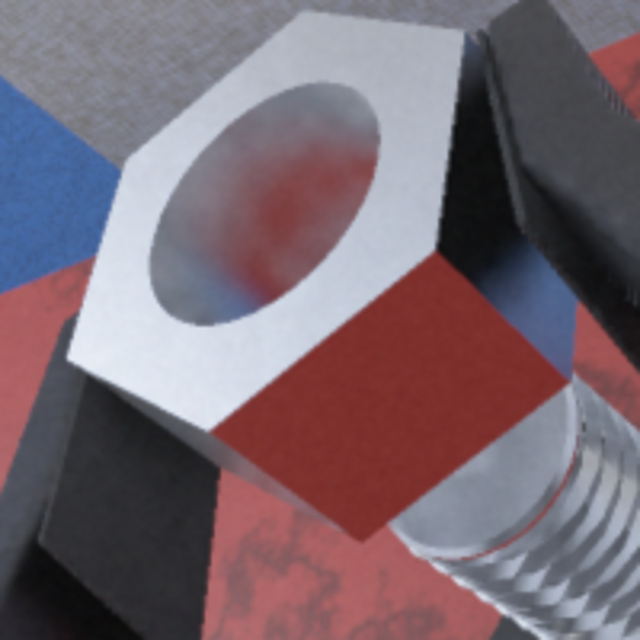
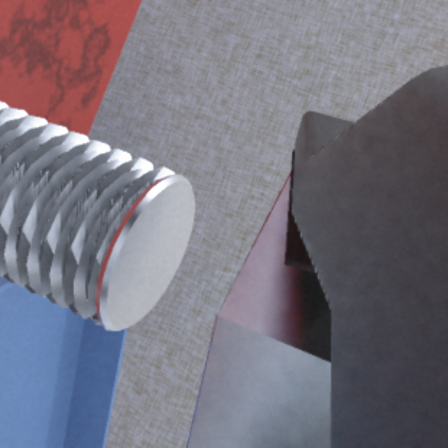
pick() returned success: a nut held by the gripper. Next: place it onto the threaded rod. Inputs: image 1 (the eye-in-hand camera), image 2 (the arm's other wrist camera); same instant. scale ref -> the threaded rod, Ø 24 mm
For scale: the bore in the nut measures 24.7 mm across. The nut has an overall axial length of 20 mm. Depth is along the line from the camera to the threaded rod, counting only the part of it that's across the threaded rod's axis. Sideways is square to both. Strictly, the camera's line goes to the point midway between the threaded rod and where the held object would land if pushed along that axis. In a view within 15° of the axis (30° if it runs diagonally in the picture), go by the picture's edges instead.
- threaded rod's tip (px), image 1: (469, 442)
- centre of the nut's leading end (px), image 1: (397, 322)
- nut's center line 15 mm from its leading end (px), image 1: (299, 234)
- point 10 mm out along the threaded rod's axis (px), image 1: (413, 397)
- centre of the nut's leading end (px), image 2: (257, 306)
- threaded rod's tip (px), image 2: (154, 253)
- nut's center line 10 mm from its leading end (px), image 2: (323, 333)
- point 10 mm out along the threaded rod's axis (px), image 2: (216, 281)
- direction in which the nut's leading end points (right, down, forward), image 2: [-0.92, -0.31, 0.23]
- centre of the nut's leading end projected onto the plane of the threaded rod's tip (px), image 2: (164, 264)
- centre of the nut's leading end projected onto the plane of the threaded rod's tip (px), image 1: (484, 394)
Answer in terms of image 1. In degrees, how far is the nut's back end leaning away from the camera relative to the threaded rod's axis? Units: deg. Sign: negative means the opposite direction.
3.4
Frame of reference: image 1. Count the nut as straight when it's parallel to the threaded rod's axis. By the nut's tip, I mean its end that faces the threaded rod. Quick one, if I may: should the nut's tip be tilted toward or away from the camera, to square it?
Away
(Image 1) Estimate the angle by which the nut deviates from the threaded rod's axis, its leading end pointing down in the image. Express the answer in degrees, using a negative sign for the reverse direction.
1.7
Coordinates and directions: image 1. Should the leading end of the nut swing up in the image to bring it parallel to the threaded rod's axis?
yes
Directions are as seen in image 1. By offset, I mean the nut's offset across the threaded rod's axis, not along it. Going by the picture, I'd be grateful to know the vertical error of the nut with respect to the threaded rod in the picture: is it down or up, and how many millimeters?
Up, 5 mm
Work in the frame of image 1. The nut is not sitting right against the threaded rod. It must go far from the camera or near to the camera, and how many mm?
Near to the camera, by 2 mm.
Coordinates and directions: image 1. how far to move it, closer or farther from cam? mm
closer, 2 mm
